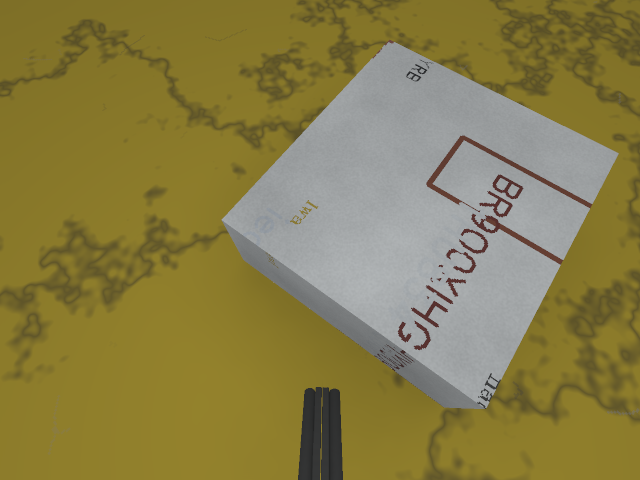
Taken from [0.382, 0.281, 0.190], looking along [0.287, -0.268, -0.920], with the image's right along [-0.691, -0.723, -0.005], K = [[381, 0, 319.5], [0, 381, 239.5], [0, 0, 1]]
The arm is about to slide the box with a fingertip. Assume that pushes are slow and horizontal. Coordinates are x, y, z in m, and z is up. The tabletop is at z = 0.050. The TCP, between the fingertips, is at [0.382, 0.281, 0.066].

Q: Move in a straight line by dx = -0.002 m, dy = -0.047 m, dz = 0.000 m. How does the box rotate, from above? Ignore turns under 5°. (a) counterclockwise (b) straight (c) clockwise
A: a
